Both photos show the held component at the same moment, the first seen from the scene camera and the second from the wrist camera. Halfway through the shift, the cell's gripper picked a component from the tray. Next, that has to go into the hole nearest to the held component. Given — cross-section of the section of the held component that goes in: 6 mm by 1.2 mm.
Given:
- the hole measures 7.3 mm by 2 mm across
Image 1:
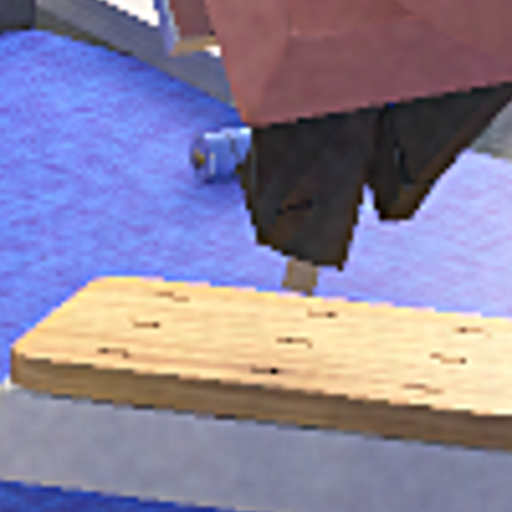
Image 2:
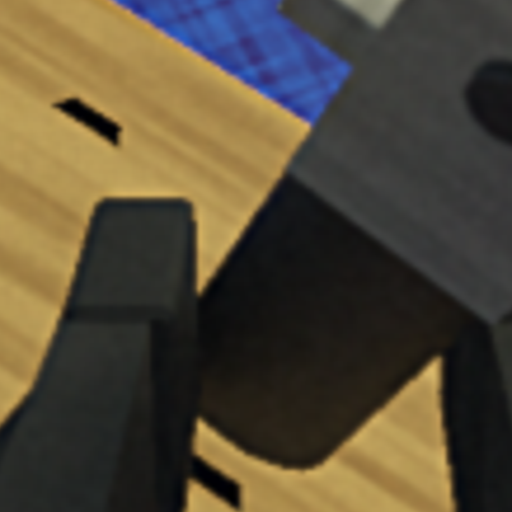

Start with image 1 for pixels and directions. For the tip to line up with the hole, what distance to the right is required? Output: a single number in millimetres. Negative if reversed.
-0.1

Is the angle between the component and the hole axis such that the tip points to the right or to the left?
left

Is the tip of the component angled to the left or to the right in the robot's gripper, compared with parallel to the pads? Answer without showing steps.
left
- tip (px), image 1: [297, 291]
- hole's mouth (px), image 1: [293, 341]
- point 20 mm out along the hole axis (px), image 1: [300, 228]
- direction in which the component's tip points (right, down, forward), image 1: [-0.22, 0.94, 0.27]
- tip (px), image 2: [222, 428]
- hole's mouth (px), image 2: [208, 477]
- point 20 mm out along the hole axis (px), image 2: [238, 354]
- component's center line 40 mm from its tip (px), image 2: [420, 199]
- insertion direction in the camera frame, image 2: [-0.14, 0.57, 0.81]
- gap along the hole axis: 8.9 mm
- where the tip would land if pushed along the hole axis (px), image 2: [209, 478]
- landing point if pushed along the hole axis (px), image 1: [294, 341]
